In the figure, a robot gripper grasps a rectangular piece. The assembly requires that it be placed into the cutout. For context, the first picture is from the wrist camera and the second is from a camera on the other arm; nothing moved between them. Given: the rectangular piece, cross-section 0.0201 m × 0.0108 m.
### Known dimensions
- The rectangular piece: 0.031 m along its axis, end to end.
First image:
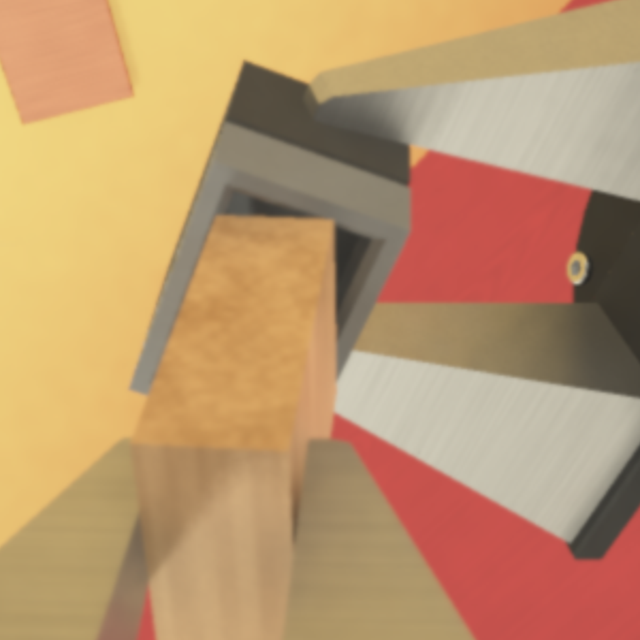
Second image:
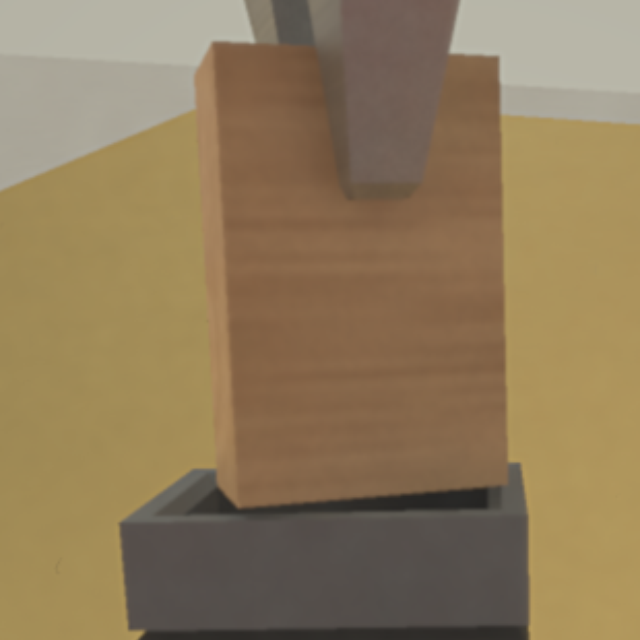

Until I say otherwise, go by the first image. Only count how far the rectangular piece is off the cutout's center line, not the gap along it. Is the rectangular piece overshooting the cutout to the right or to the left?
right

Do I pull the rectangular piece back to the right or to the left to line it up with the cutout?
left

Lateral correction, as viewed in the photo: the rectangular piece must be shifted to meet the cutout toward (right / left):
Left

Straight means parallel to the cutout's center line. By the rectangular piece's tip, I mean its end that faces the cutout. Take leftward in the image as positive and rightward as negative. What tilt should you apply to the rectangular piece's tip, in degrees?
3°

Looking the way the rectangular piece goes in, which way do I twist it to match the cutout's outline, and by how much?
Clockwise, 22°

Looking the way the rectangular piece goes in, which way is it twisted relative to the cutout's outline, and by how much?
Counterclockwise, 22°

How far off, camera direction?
1.4 mm too close to the camera.
